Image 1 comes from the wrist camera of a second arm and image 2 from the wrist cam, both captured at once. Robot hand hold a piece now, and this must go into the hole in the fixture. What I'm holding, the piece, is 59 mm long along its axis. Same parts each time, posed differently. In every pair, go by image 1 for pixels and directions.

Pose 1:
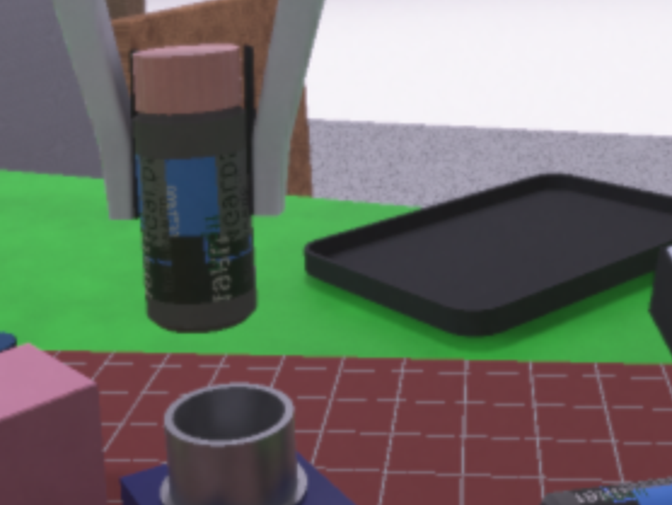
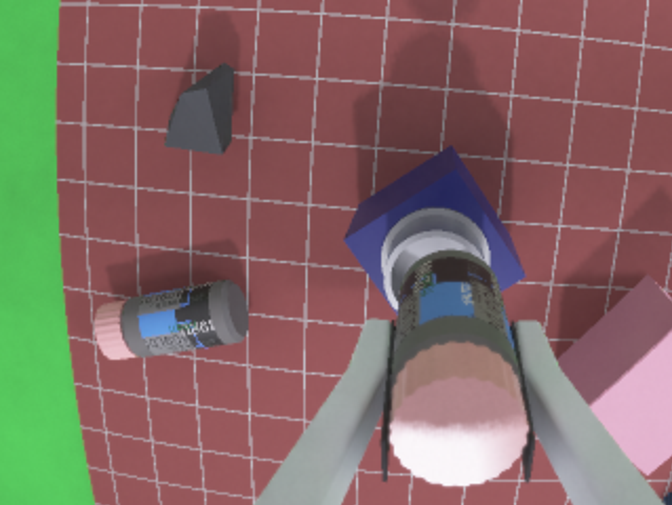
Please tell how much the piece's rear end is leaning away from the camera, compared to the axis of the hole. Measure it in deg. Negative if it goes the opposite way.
3
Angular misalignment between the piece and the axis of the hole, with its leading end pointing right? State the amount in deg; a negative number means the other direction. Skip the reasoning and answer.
0
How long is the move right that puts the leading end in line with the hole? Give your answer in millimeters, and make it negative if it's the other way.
4.3
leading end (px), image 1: [202, 317]
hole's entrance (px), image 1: [228, 412]
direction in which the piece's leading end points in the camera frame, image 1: [0.06, 1.00, 0.05]

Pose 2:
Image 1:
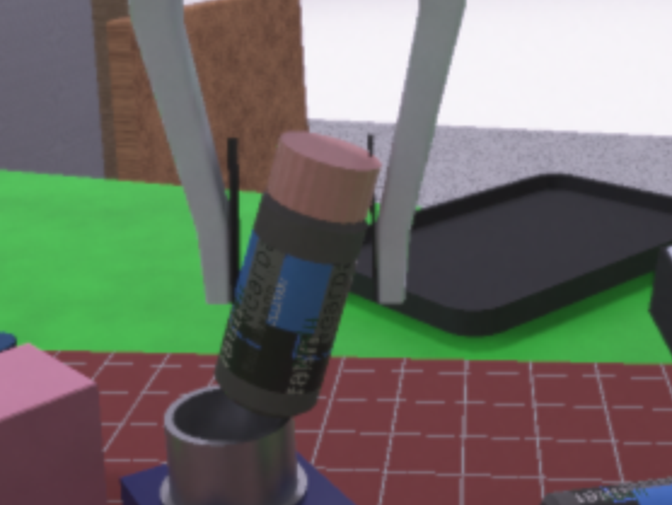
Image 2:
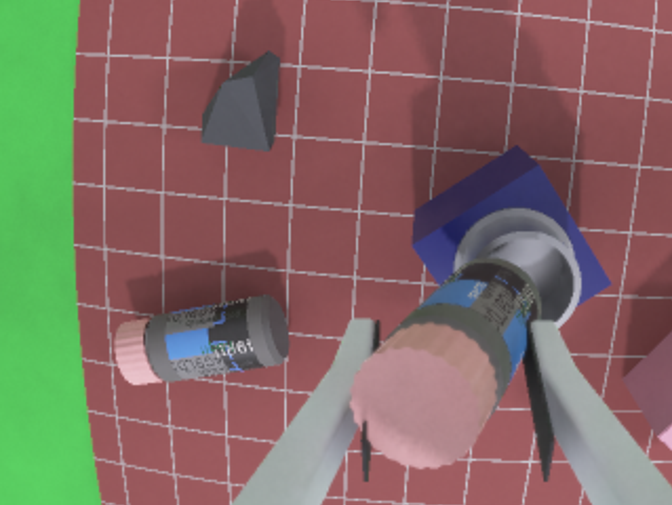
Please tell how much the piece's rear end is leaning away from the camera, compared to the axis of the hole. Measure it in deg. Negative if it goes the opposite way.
-4
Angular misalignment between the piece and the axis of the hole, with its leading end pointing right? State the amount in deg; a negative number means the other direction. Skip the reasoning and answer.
-18
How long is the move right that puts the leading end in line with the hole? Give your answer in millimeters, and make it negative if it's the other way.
-8.2
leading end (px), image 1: [263, 392]
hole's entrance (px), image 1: [228, 412]
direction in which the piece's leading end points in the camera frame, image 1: [-0.25, 0.96, 0.14]

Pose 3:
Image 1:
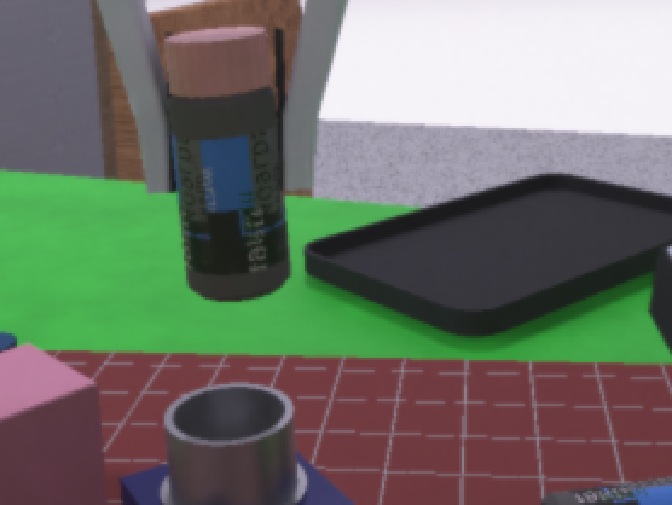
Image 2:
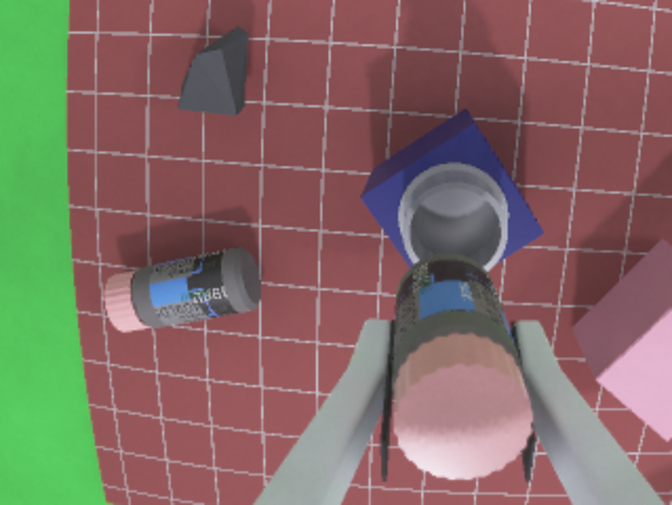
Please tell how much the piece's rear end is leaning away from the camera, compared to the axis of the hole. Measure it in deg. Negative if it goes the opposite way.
0
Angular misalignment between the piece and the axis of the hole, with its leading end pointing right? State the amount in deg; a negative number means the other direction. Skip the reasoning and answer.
2
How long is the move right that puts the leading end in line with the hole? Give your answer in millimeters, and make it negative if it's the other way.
-4.6
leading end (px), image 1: [240, 285]
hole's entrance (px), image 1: [228, 412]
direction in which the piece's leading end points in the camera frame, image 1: [0.09, 0.99, 0.10]

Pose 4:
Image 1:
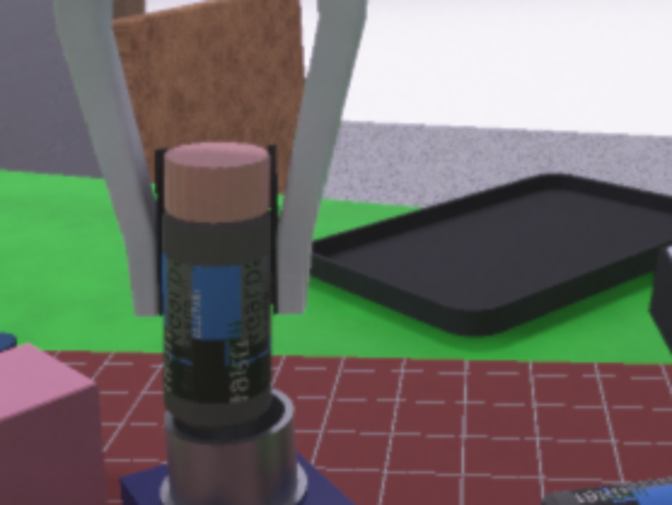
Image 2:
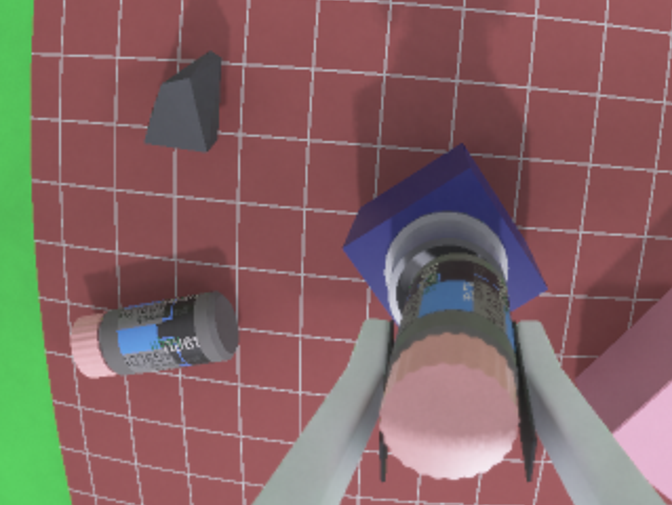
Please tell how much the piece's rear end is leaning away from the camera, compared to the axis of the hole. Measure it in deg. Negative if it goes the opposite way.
-1
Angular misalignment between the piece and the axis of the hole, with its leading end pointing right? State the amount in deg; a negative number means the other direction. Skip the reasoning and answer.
-4
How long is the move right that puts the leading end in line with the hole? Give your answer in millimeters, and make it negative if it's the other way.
2.4
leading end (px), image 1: [217, 408]
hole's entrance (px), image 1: [228, 412]
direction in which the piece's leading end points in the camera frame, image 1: [0.00, 0.99, 0.10]
